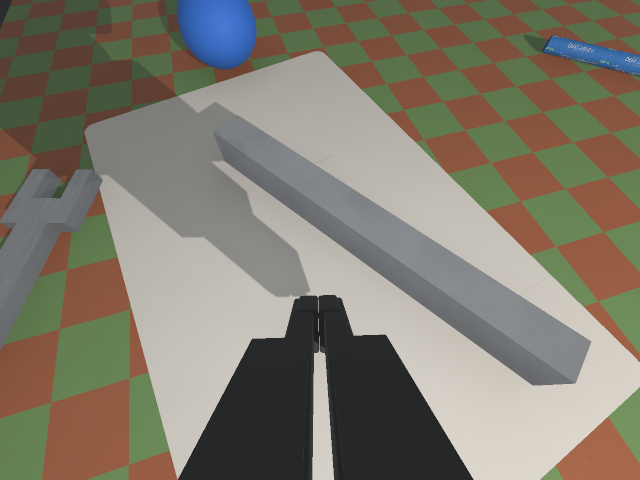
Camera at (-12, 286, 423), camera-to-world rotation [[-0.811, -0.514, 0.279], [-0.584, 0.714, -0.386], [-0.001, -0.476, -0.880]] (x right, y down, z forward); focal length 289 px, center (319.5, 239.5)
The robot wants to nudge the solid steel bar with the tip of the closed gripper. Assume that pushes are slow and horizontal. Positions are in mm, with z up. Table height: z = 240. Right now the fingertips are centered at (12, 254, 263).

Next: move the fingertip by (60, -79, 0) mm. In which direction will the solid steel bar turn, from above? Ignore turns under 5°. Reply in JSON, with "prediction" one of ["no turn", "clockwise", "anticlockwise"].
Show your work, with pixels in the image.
The push goes from (318, 314) to (315, 175).
In the image, it goes mostly up.
The center of mass is at (361, 228). Projected to the push's height, it's at (362, 222).
The push's line passes left of the center of mass.
Pushing up, left of the center of mass, turns it clockwise.
Answer: {"prediction": "clockwise"}
